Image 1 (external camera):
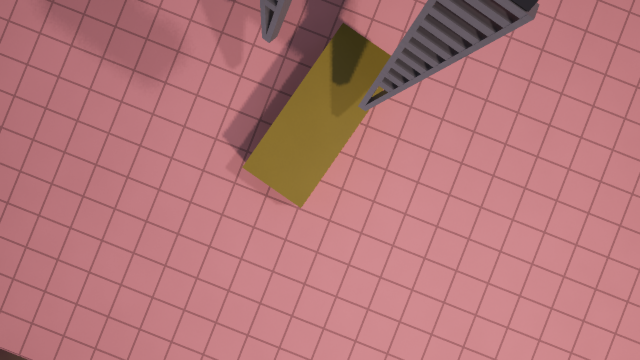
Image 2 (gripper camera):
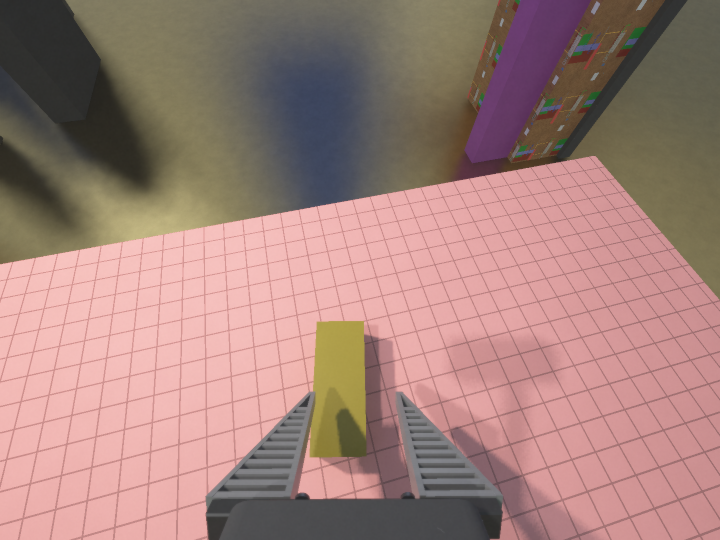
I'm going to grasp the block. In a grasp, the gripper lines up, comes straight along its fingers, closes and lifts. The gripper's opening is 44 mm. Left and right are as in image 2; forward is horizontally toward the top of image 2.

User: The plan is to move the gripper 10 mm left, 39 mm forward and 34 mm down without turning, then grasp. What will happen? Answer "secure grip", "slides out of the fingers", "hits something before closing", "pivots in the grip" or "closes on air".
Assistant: secure grip

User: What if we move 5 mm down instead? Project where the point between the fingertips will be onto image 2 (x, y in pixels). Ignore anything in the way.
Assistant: (355, 397)

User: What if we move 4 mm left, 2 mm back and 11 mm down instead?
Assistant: (348, 403)

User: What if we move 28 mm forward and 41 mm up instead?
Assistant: (355, 324)

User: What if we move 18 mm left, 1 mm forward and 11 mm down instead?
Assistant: (324, 397)

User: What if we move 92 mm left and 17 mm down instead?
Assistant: (200, 399)

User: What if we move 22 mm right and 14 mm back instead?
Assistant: (396, 425)
